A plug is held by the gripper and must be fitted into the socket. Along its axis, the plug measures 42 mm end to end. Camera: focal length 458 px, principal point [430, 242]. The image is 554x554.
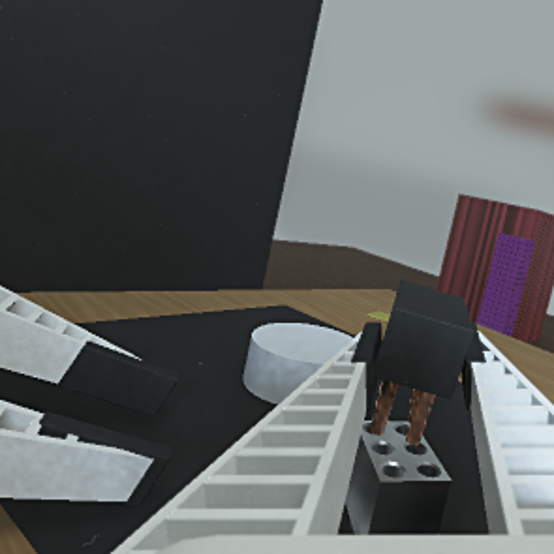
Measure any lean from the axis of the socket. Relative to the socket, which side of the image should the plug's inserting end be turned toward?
Right
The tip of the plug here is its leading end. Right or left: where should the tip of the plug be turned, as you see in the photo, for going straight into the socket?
right
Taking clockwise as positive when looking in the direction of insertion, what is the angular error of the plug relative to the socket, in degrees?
21°
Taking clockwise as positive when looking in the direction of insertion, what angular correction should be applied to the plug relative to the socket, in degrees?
-21°
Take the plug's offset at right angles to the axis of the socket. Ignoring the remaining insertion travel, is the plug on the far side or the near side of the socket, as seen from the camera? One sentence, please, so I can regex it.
It is on the far side.
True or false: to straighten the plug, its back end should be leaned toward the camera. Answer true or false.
false
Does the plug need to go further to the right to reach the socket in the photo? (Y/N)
Y
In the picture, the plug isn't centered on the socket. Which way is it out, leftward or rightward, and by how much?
Leftward, 3.2 mm
